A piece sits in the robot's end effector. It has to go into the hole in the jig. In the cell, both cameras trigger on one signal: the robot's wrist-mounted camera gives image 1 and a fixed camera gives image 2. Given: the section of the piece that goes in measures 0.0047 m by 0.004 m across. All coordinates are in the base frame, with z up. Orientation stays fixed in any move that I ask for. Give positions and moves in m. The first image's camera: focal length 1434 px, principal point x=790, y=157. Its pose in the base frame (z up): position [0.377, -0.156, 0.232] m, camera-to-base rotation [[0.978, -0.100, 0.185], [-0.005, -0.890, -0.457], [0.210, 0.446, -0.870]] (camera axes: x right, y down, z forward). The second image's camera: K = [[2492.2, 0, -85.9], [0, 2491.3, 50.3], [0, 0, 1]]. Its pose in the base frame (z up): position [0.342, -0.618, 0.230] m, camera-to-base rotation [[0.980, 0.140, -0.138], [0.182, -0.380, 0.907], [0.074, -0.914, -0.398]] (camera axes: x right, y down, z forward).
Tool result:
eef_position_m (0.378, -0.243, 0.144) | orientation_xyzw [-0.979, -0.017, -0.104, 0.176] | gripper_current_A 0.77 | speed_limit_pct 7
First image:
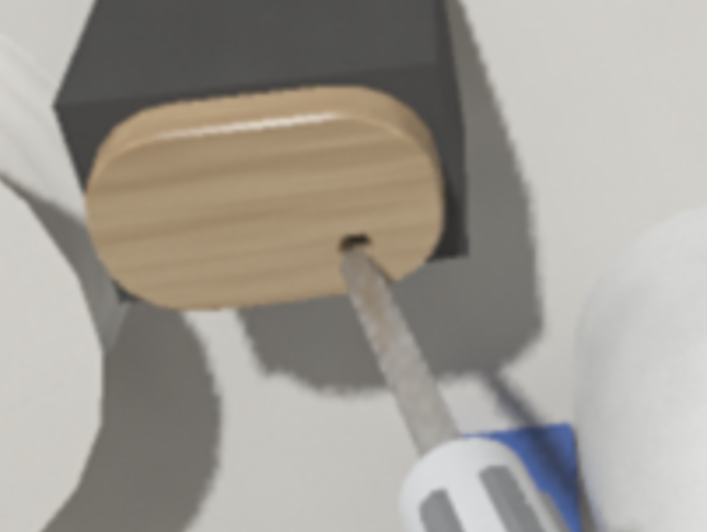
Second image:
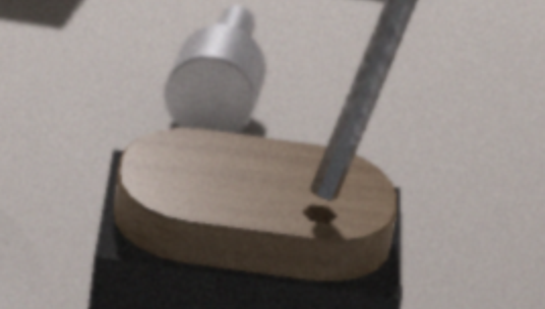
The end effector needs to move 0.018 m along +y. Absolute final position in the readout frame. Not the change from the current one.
(0.378, -0.225, 0.144)

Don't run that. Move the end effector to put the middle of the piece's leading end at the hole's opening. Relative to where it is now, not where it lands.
(0.000, 0.000, -0.003)
